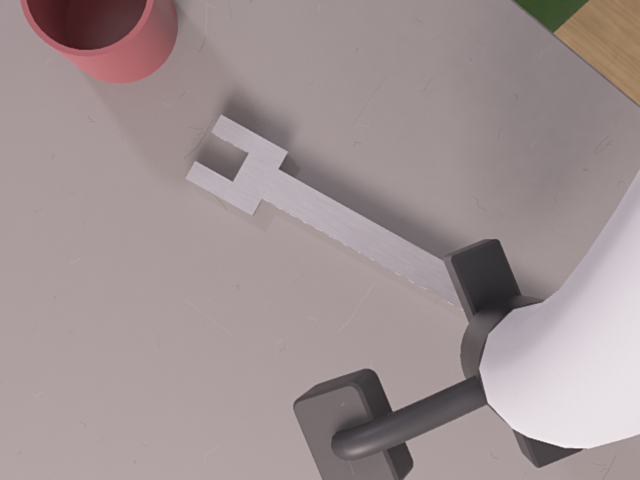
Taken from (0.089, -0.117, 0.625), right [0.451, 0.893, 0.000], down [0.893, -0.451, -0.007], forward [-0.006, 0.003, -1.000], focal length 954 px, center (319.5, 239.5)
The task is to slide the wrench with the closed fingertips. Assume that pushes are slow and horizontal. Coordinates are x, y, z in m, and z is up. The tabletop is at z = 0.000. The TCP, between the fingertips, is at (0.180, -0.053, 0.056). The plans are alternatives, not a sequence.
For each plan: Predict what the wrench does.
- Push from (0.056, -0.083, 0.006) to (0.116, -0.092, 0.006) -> It slides along with almost no turn.
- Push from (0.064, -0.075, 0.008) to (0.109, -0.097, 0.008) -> It slides along with almost no turn.
